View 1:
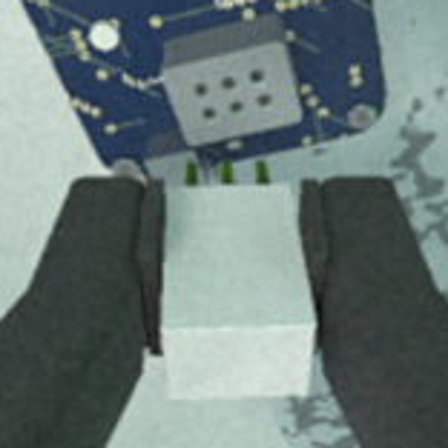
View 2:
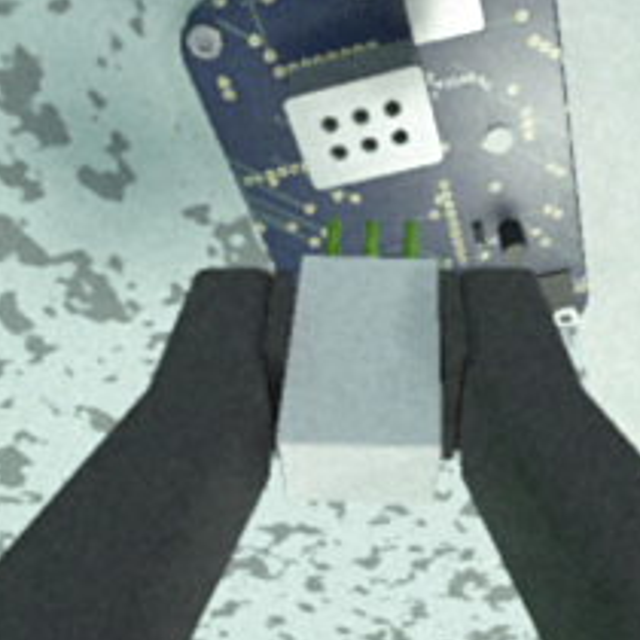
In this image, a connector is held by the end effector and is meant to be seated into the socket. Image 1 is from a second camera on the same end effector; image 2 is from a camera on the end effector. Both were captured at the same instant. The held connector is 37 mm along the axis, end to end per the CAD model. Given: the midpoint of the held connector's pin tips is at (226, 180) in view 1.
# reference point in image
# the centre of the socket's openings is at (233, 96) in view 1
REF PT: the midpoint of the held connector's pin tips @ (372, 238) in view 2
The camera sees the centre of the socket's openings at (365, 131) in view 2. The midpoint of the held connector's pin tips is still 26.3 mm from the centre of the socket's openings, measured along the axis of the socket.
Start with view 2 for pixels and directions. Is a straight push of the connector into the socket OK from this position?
No. Swing the connector's rear end 3° right and 5° towards the camera, pivoting on its tip. Twist it 15° counterclockwise, as seen from its rear end. Move the connector 1.0 mm left and 1.8 mm towards the camera. Then push it straight in.
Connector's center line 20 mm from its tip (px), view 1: (232, 265)
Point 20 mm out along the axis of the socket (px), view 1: (233, 164)
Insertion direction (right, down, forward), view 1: [0.00, -0.68, 0.74]
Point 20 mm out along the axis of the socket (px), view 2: (365, 201)
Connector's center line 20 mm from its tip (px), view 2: (366, 350)
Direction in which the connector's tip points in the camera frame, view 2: [0.04, -0.74, 0.67]
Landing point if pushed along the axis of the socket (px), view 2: (371, 141)
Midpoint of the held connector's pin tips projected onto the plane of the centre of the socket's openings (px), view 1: (227, 87)
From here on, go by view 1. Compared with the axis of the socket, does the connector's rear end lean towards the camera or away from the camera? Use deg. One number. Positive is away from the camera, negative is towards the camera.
-5
